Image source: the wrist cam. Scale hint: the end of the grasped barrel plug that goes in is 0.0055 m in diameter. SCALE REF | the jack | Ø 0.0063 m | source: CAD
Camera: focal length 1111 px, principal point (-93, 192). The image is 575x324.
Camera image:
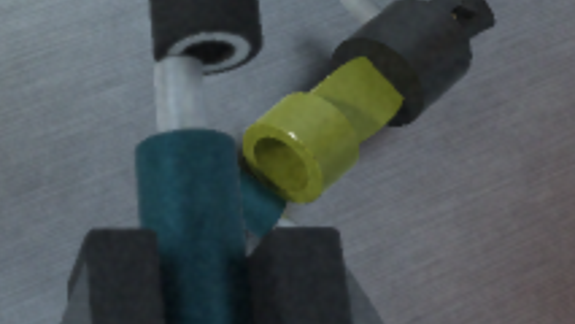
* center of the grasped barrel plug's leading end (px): (177, 61)
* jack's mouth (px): (207, 52)
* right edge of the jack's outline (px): (236, 49)
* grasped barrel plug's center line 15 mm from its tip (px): (187, 182)
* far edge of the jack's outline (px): (208, 65)
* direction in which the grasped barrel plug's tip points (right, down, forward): [0.01, -0.93, 0.36]
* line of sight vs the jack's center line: 62 degrees
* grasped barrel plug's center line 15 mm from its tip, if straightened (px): (187, 182)
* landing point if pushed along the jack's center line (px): (177, 60)
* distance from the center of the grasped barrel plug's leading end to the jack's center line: 3.6 mm
